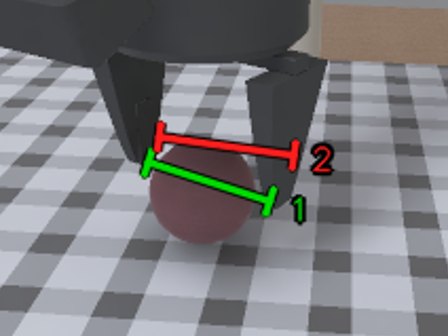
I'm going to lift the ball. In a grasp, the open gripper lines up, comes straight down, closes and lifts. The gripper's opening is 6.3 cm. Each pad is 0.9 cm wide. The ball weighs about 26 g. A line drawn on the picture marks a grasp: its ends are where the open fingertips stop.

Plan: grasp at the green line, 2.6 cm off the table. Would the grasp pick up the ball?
Yes
